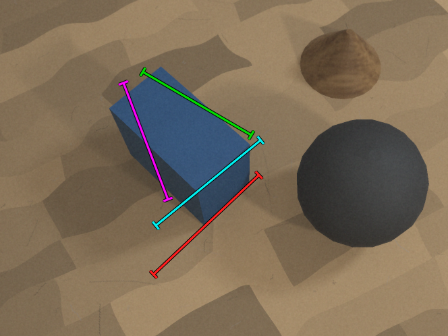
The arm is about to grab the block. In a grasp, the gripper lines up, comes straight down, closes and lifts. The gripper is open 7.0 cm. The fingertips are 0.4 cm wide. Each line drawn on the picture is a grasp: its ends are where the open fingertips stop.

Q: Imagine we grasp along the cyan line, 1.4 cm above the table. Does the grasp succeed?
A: Yes.
